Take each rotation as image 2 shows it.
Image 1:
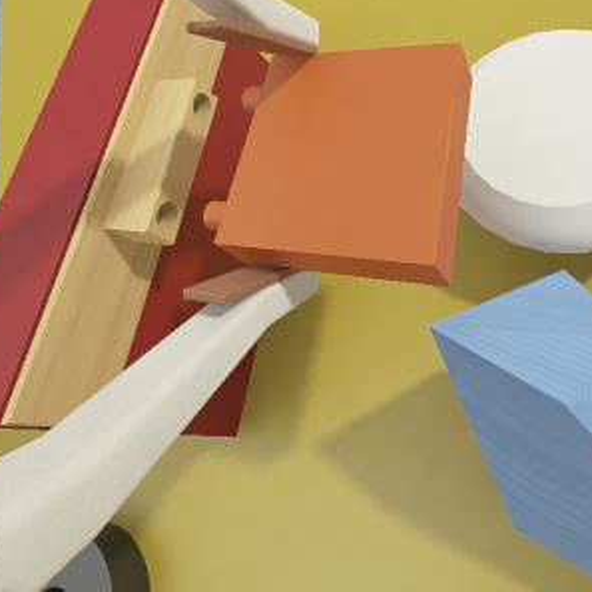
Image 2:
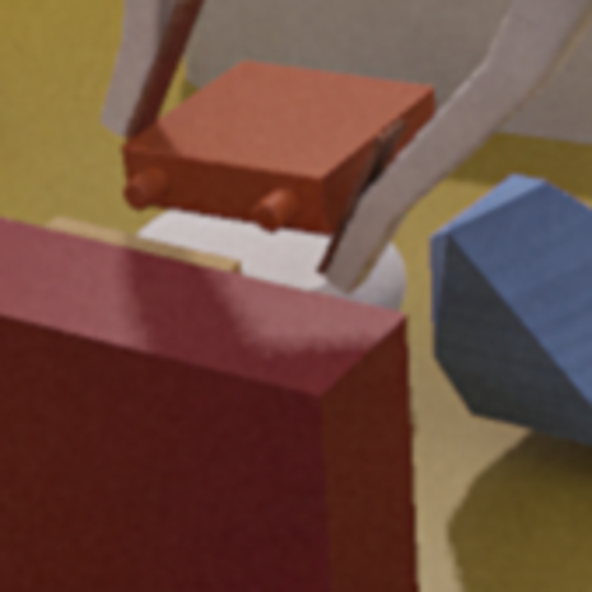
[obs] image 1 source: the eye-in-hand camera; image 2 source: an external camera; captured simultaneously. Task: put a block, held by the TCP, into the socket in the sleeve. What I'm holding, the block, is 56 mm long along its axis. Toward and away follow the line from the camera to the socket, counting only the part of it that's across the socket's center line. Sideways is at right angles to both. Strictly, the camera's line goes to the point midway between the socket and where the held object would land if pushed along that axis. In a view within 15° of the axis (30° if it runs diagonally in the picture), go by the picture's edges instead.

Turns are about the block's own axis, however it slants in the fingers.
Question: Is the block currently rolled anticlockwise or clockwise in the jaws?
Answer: Anticlockwise
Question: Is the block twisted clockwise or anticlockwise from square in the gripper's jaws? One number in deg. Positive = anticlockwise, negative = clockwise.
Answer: 29
